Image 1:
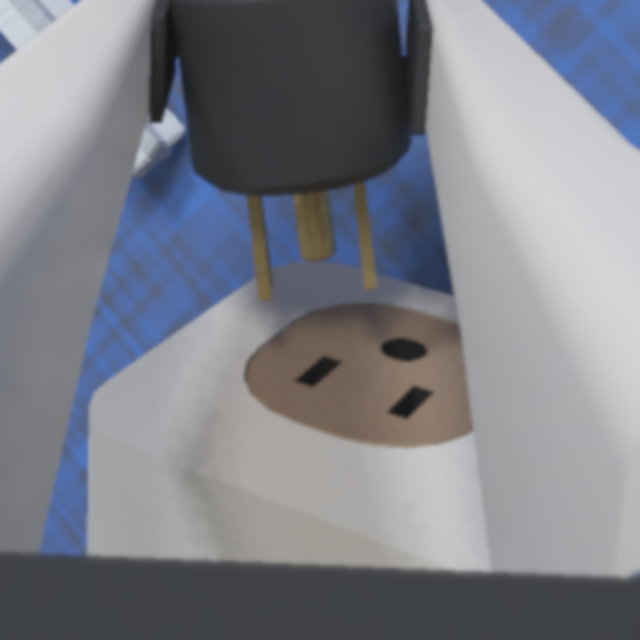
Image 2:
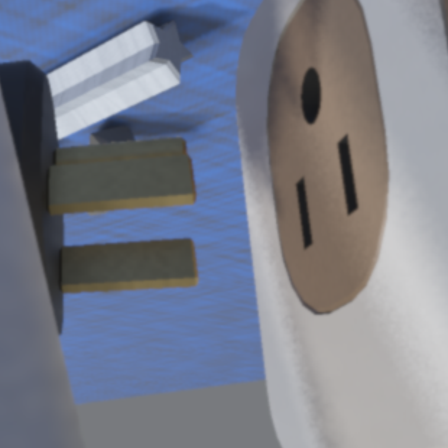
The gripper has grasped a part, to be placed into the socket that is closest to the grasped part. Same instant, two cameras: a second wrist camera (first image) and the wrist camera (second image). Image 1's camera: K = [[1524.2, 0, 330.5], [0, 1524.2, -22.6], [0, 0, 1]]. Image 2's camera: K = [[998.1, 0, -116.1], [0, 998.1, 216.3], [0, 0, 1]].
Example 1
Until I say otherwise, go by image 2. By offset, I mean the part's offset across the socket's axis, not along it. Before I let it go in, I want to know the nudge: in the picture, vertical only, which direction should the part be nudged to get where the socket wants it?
Up
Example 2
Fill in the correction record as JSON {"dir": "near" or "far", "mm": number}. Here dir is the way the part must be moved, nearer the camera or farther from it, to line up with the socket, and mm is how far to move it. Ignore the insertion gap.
{"dir": "near", "mm": 8.4}
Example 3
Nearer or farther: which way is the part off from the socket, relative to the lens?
Farther
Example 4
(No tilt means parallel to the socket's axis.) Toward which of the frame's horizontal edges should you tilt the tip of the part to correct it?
Toward the bottom edge
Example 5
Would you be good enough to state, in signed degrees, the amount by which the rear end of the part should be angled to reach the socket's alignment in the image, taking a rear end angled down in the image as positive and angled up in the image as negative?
-3°
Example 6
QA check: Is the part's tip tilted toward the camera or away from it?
The tip is tilted 10° toward the camera.
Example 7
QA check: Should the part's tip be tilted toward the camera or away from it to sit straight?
The tip should be tilted 10° away from the camera.
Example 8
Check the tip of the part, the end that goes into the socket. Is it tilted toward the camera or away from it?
Toward the camera
